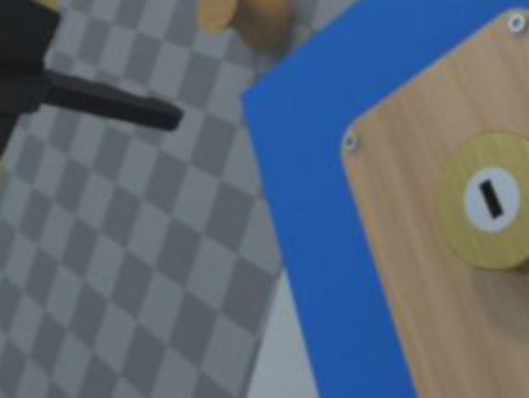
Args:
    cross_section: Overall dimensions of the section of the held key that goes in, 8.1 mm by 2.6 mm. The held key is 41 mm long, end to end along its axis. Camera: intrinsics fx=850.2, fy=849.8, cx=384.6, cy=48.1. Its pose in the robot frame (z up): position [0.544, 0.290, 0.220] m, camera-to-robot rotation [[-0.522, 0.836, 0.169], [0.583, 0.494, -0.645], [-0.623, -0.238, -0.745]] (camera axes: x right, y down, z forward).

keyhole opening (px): (491, 199)
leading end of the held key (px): (177, 117)
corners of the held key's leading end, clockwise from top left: (176, 105), (185, 112), (177, 128), (169, 121)
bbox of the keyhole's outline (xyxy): [478, 177, 504, 220]
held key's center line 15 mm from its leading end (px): (88, 95)
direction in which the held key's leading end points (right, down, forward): [0.61, 0.25, 0.75]
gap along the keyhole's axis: 84.8 mm
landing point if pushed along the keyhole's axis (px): (484, 185)
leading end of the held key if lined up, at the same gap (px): (182, 137)
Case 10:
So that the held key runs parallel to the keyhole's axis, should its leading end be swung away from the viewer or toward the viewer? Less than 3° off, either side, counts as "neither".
neither
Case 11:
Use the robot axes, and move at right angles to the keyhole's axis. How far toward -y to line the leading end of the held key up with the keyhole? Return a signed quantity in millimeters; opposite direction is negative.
-3.3
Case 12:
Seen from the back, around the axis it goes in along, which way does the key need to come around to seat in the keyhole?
Clockwise
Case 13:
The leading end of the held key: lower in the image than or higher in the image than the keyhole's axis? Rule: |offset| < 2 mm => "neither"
higher
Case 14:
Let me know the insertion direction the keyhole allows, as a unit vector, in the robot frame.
[0.00, 0.00, -1.00]
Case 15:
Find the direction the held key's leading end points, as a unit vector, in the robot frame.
[0.02, -0.01, -1.00]
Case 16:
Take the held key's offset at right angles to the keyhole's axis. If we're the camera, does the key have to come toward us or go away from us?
toward us
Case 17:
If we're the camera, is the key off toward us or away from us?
away from us
